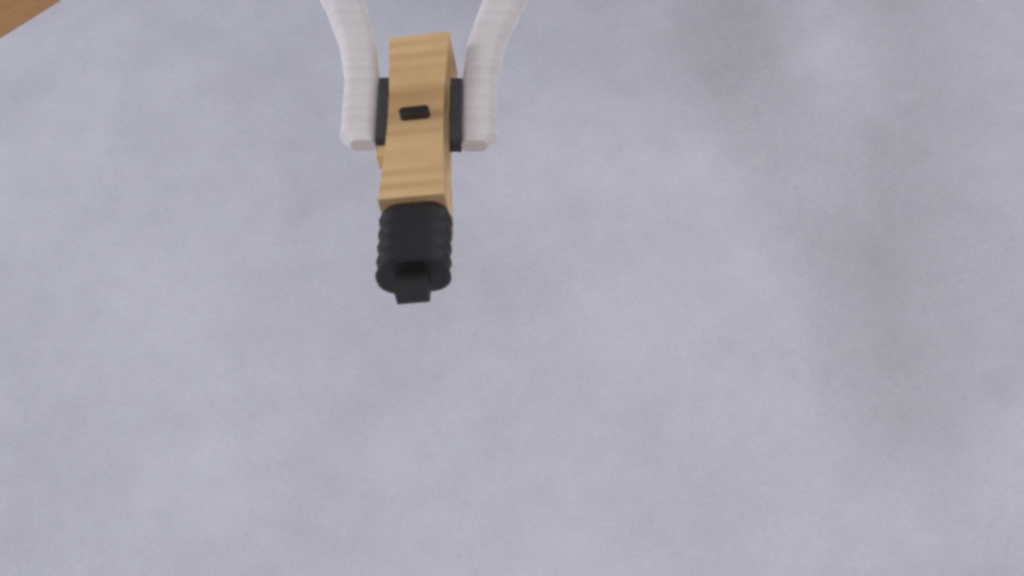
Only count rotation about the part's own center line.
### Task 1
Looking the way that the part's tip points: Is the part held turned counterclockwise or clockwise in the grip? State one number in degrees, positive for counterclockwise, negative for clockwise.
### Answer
-8
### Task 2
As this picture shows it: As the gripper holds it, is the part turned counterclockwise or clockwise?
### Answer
counterclockwise
